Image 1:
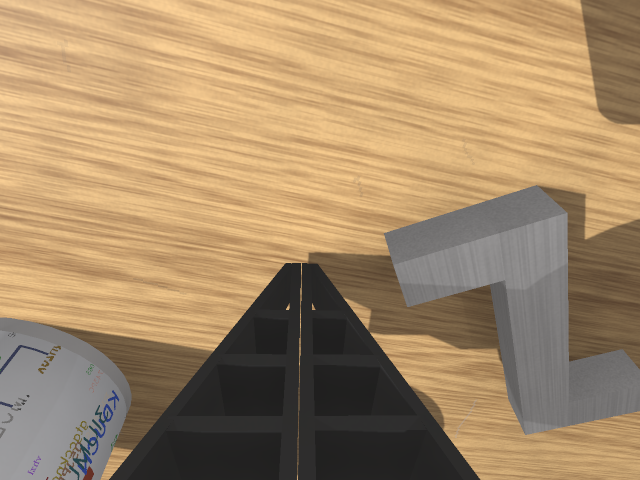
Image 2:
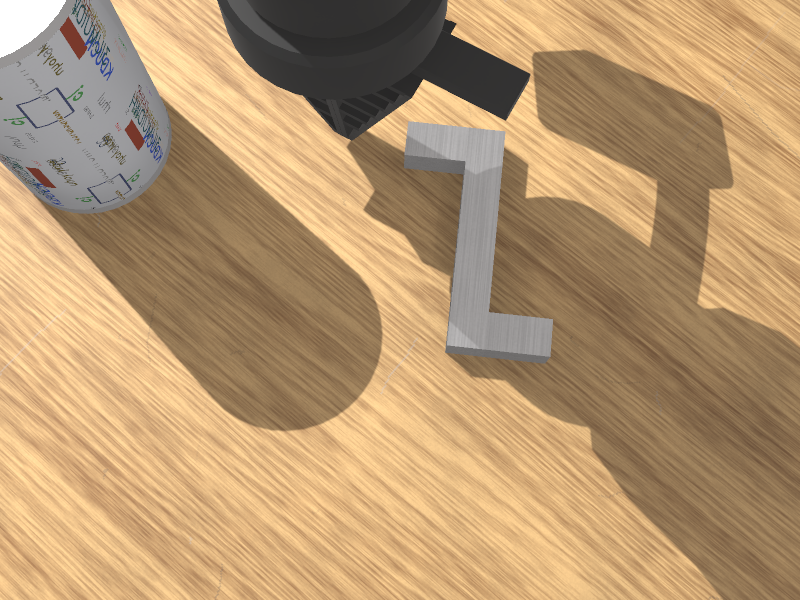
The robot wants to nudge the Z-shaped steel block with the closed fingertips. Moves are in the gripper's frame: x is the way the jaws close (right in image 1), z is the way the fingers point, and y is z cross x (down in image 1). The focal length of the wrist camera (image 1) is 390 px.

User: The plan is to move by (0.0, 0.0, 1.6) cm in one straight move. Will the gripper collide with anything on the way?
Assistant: Yes

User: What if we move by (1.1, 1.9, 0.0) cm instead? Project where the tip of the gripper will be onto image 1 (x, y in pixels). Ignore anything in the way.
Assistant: (337, 329)

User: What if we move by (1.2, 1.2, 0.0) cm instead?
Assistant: (342, 313)
